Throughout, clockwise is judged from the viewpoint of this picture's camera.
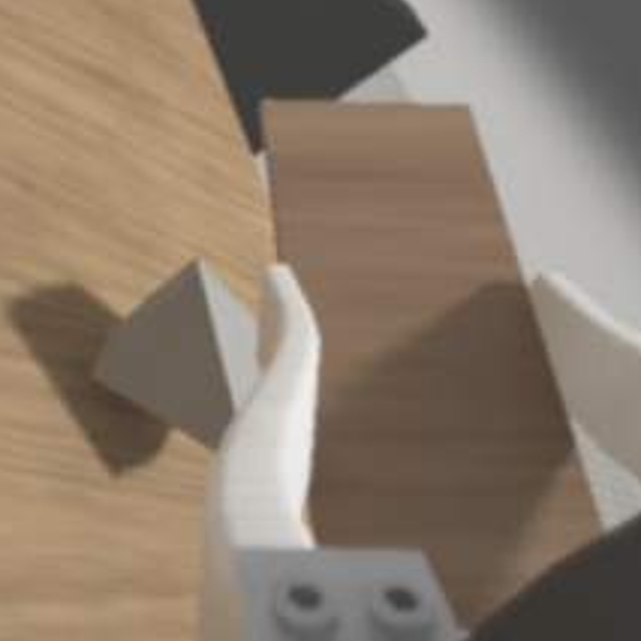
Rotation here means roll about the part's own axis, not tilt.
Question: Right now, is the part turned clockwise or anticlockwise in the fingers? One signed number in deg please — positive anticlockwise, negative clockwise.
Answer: 1
